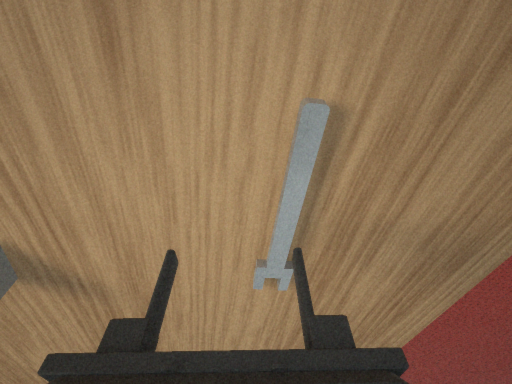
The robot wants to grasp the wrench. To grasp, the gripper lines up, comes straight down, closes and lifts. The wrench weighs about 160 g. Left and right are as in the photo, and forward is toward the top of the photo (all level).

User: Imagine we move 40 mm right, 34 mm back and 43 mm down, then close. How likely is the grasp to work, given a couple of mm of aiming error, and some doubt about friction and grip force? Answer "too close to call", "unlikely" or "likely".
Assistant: too close to call
